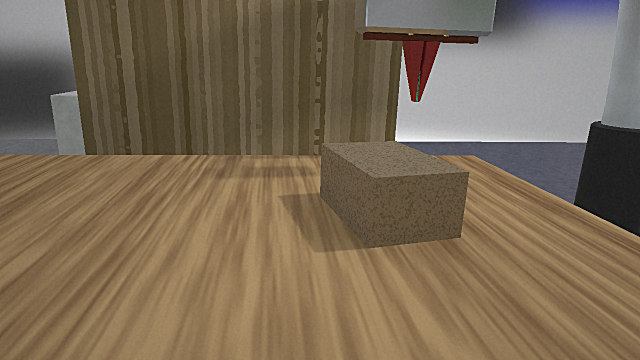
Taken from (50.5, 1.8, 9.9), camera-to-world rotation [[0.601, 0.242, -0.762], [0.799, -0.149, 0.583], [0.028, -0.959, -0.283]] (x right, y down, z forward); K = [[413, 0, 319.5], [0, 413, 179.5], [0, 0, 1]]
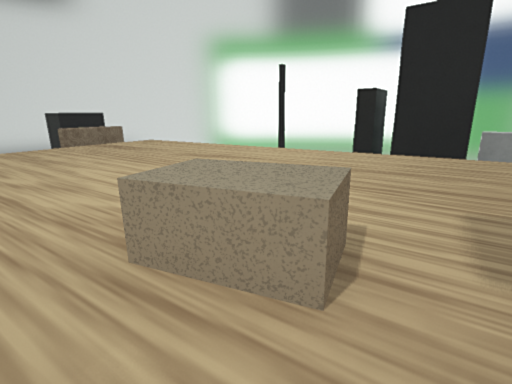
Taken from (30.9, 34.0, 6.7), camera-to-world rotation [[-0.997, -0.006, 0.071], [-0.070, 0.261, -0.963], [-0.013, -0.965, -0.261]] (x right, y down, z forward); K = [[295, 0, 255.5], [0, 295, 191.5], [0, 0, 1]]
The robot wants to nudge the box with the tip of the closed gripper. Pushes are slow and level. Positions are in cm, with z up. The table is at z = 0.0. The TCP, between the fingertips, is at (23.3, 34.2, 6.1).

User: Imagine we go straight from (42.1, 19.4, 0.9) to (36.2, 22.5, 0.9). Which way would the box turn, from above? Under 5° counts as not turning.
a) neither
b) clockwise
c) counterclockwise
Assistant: c
